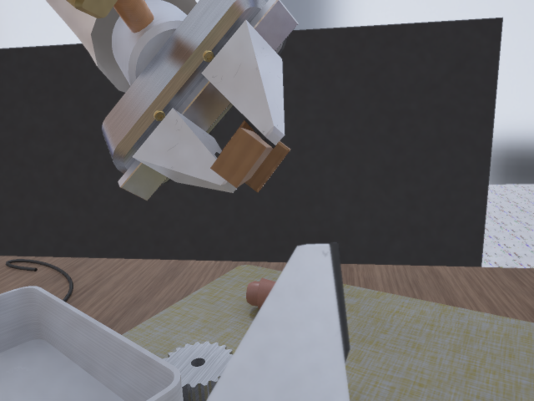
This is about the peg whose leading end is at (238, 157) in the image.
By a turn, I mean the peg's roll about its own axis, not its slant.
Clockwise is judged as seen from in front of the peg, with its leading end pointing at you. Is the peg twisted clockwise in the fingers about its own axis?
no
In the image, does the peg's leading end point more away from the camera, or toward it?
toward
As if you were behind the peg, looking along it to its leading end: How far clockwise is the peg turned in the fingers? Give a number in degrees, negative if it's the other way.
5
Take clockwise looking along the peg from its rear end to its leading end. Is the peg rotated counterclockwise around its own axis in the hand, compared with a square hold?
no
